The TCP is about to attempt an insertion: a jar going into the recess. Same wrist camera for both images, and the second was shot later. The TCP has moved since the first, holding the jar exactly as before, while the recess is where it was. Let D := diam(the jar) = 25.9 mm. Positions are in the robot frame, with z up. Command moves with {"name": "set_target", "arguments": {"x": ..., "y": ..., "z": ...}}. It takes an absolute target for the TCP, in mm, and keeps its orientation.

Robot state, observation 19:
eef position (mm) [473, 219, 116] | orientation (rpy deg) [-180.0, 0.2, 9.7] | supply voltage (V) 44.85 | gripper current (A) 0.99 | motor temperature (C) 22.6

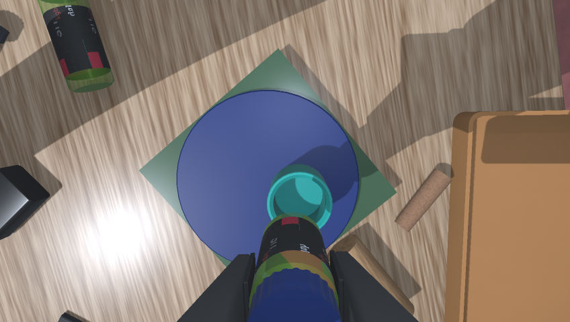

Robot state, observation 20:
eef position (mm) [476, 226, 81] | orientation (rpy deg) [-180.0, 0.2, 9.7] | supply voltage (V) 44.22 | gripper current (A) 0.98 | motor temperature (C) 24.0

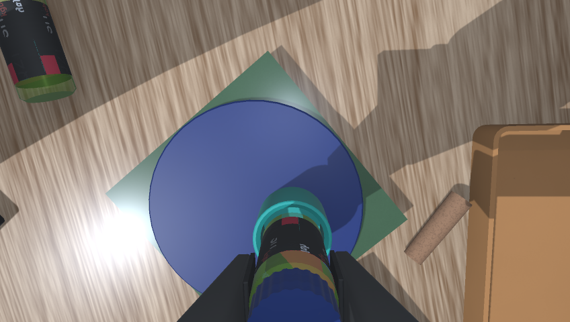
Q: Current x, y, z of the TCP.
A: [476, 226, 81]
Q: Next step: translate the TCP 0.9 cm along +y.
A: {"name": "set_target", "arguments": {"x": 476, "y": 235, "z": 81}}
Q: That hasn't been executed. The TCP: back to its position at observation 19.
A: {"name": "set_target", "arguments": {"x": 473, "y": 219, "z": 116}}
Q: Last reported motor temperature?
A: 24.0 C
